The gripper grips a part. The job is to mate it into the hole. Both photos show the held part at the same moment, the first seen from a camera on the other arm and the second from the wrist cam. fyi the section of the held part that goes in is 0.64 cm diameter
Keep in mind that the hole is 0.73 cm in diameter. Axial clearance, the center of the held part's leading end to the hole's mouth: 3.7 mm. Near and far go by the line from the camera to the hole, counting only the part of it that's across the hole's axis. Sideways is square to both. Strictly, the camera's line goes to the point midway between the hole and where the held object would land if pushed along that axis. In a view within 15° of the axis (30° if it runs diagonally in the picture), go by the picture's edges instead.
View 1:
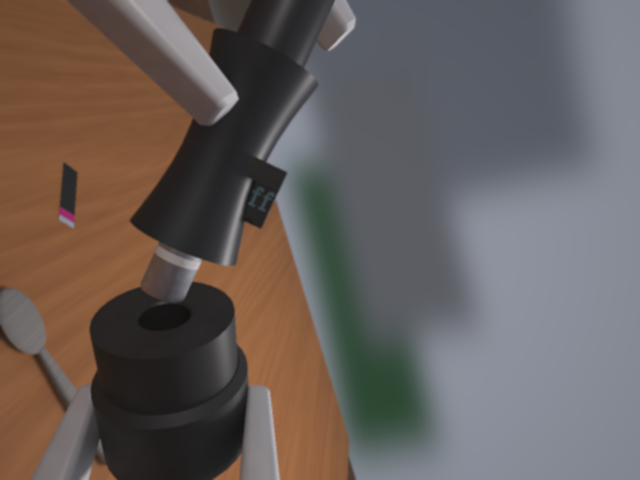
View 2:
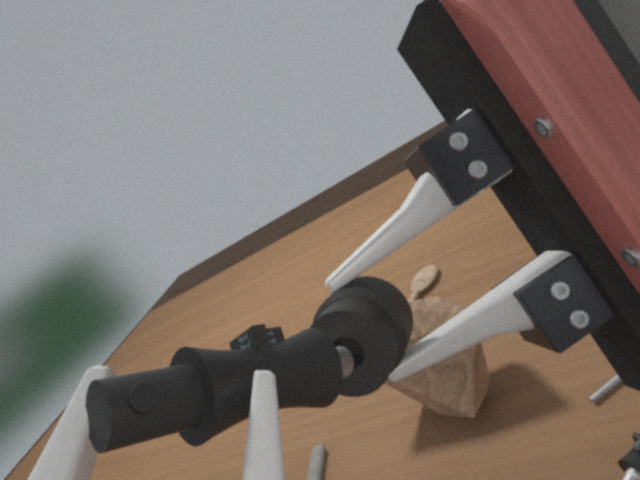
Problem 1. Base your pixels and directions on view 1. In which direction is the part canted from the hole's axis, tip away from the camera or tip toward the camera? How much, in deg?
Toward, 11°
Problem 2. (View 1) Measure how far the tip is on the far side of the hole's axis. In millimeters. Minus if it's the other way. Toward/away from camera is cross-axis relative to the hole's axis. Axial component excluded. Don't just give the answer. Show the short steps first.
View 1: tip at [161, 293], hole at [164, 314]
View 2: tip at [343, 361], hole at [346, 354]
Let g be the gap along the axis, d the offset away from view 1's camera, and s the offset to the right in view 1
s ≈ -0.1 mm
In view 1 it looks 3.1 mm out along the axis: 0.85 g + 0.53 d = 3.1
In view 2 it looks 1.6 mm out along the axis: 0.47 g + 0.87 d - 0.11 s = 1.6
Solving: g = 3.8 mm, d = -0.2 mm
Final answer: -0.2
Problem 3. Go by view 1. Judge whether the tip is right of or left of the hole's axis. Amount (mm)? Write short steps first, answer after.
Tip at [161, 293], hole at [164, 314]
Gap along the axis ≈ 3.7 mm
Pushed straight in, it lands at [164, 315]
Its miss has a component of 0.4 px left
Scale that way ≈ 7.25 px/mm
Offset = 0.4 / 7.25 = 0.1 mm
Final answer: Left, 0.1 mm
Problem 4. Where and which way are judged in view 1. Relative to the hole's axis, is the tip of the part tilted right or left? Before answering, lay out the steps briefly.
Tip at [161, 293]
30 mm back along its center line: [249, 99]
If it were straight, that would be at [132, 71]
The difference has a component of 117.7 px right
At about 8.01 px/mm, that's 117.7 / 8.01 = 14.7 mm
Its back end leans asin(14.7 / 30) = 29° that way, so its tip points left
Final answer: Left
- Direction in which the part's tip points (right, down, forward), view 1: [-0.43, 0.90, 0.07]
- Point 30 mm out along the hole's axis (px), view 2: [300, 430]
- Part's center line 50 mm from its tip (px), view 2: [98, 416]
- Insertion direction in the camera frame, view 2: [0.30, -0.19, 0.93]
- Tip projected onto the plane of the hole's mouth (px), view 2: [347, 354]
